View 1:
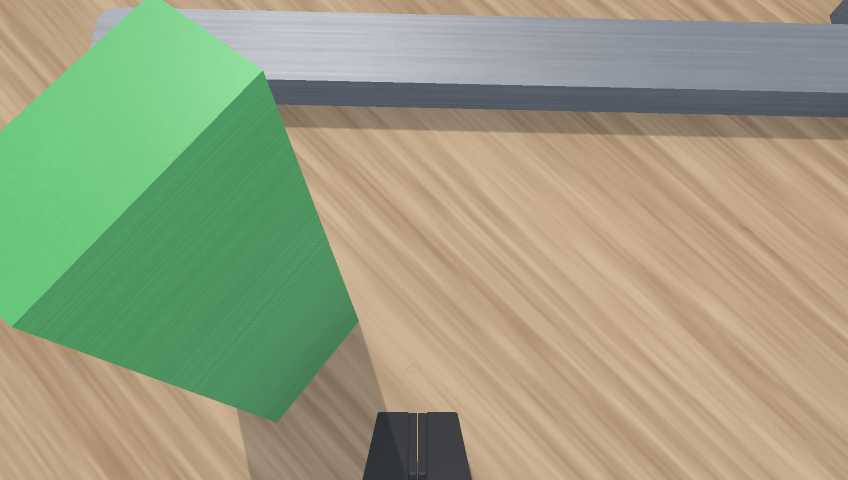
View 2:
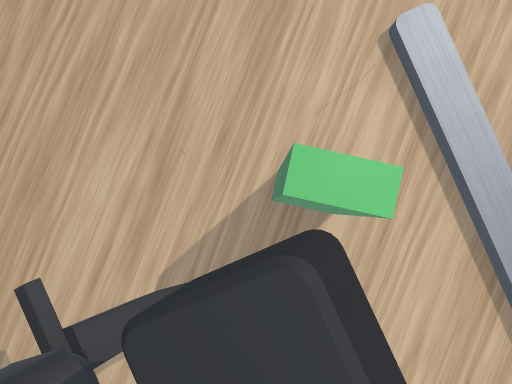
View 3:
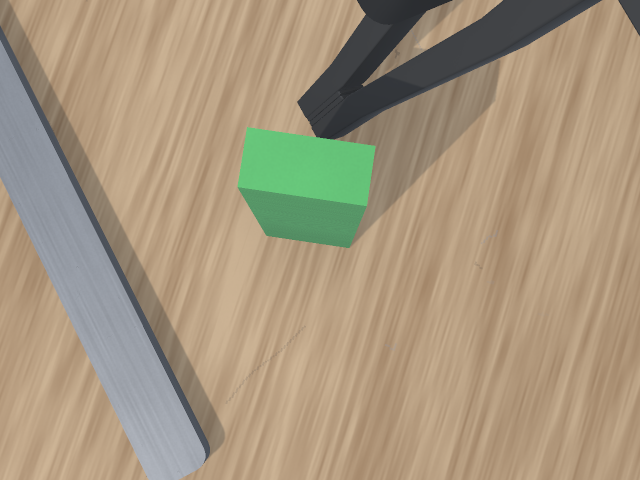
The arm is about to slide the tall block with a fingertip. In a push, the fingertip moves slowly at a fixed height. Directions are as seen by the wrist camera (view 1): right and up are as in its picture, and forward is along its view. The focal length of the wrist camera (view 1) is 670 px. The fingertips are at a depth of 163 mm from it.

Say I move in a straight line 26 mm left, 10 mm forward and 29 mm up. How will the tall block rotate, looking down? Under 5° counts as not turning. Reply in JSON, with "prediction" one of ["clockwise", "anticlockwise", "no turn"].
{"prediction": "anticlockwise"}

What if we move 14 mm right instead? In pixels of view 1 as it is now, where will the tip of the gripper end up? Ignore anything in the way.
(475, 437)
